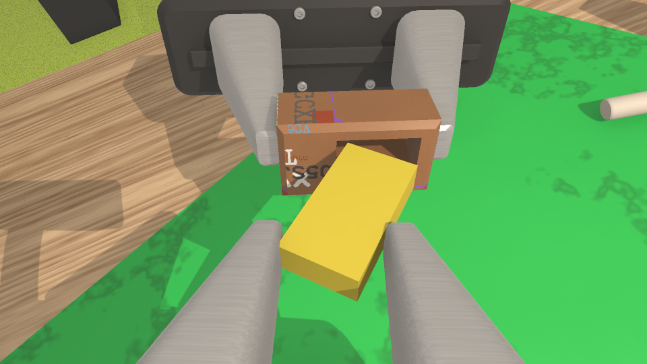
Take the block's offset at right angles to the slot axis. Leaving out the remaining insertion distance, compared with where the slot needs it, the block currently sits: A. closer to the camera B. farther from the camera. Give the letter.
A
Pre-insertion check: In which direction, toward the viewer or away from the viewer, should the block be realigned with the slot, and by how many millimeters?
Away from the viewer, 1.9 mm
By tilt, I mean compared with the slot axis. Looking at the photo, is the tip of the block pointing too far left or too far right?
It's pointing too far right.
